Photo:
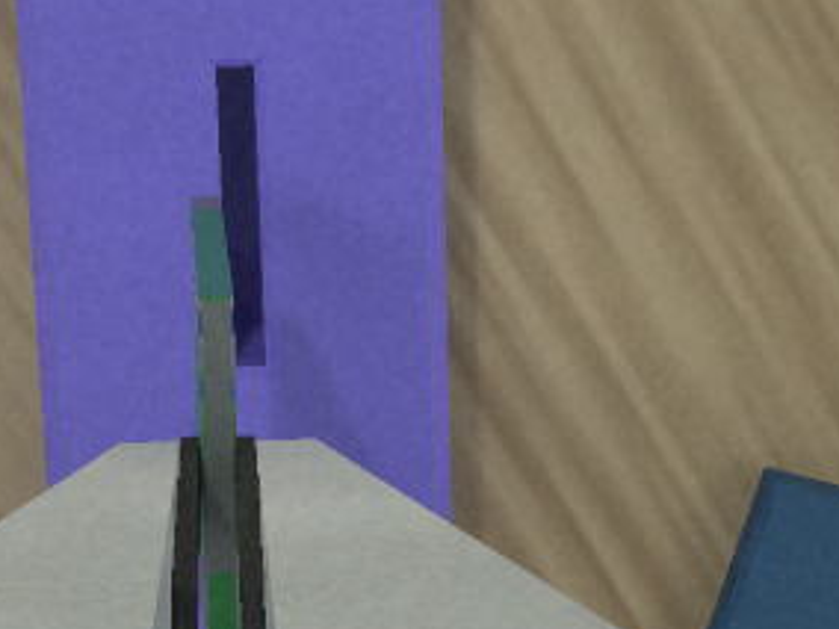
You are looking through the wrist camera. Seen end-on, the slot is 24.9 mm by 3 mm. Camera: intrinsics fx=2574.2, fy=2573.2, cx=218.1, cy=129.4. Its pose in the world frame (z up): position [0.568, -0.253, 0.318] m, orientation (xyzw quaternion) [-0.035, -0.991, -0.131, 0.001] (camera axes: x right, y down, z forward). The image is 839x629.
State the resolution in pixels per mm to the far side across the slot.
12.1
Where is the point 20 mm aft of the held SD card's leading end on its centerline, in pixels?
(215, 437)
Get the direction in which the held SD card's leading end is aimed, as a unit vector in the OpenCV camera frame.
[-0.02, -0.16, 0.99]
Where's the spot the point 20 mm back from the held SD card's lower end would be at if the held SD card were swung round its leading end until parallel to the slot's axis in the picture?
(211, 467)
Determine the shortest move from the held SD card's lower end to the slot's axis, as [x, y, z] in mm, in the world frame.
[-3.0, -4.0, 0.0]
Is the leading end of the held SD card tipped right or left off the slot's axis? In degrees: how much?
1.0 degrees left
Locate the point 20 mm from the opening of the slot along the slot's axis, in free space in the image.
(247, 303)
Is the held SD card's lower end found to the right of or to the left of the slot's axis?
Left
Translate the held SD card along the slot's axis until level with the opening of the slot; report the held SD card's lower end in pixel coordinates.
(206, 272)
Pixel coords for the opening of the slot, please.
(241, 221)
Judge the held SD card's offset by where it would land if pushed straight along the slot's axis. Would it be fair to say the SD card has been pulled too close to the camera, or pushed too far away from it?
pushed
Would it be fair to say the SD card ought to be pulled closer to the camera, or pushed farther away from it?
pulled
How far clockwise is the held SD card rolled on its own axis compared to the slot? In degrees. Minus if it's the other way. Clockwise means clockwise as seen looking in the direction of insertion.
1.3
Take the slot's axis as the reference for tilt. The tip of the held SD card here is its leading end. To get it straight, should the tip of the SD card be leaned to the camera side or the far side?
Lean it 5.8° to the camera side.
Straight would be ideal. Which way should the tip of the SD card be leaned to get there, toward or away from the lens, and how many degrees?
Toward the lens, 5.8°
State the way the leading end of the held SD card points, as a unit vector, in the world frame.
[0.02, 0.10, -0.99]
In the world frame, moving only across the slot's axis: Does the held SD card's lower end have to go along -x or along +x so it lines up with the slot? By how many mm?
3 mm -x
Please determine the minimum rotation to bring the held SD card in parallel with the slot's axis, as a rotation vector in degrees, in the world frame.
[-6, 1, 0]
